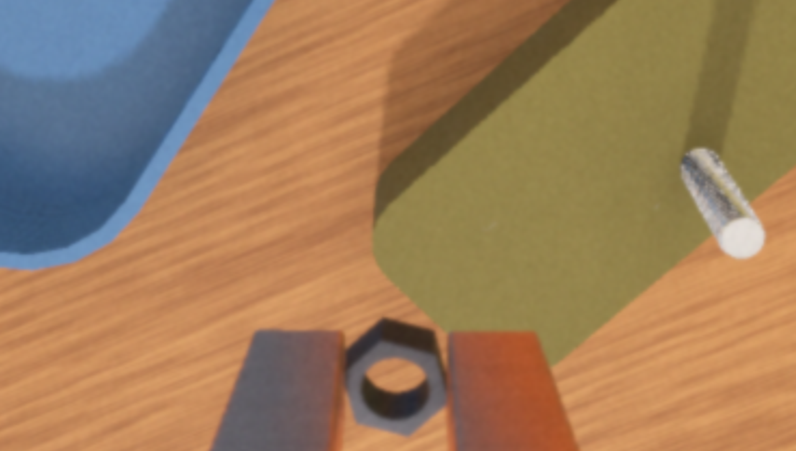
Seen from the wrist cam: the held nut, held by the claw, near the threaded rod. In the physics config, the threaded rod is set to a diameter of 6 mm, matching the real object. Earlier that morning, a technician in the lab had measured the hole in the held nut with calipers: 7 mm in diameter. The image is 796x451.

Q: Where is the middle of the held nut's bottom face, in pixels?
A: [396, 361]
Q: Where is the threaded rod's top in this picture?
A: [743, 238]
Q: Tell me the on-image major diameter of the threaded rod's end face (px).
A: 45 px
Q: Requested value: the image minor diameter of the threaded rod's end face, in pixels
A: 40 px
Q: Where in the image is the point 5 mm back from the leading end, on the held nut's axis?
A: [395, 389]
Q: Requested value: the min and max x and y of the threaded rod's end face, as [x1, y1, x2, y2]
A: [720, 218, 765, 259]
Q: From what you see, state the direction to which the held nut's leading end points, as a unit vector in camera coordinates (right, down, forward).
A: [0.02, -0.24, 0.97]
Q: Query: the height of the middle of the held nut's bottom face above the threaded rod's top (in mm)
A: 29.5 mm
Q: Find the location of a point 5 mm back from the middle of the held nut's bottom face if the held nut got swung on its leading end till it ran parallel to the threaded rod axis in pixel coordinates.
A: [395, 389]
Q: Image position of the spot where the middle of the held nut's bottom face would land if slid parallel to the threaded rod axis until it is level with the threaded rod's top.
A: [398, 232]
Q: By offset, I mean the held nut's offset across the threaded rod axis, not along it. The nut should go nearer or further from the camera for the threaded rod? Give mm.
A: Further, 13.6 mm.
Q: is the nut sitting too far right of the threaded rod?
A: no
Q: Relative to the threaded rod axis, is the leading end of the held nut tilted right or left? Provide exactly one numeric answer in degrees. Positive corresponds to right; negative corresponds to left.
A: +1
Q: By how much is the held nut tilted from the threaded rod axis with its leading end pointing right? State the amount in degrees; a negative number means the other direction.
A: +1
